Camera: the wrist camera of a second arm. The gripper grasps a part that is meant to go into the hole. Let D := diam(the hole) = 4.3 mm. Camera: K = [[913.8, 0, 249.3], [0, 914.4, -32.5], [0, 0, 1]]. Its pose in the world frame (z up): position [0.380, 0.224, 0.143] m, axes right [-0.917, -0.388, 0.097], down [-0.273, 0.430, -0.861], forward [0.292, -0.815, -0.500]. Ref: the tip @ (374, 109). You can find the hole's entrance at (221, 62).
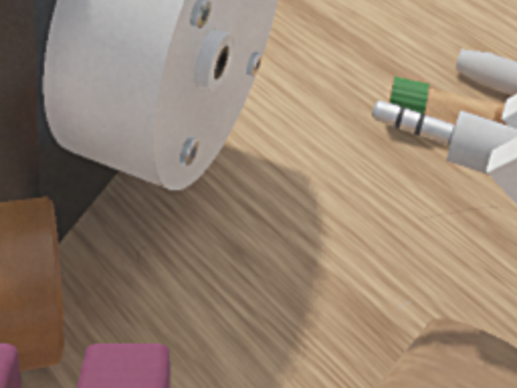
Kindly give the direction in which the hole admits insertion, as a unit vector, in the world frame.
[1.00, 0.00, 0.00]

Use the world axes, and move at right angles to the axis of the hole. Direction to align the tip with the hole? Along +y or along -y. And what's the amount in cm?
0.06 cm -y

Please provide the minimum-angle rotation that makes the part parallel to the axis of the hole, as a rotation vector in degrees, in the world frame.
[0, 0, 0]
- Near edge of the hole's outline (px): (218, 61)
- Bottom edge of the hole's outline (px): (217, 73)
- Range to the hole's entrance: 16.8 cm
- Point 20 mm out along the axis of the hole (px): (324, 96)
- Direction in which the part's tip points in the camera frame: [-0.92, -0.27, 0.29]
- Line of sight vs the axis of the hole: 73 degrees
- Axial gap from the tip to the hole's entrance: 2.91 cm
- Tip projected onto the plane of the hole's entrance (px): (220, 58)
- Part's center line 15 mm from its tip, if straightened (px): (459, 137)
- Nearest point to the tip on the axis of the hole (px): (373, 113)
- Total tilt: 0 degrees
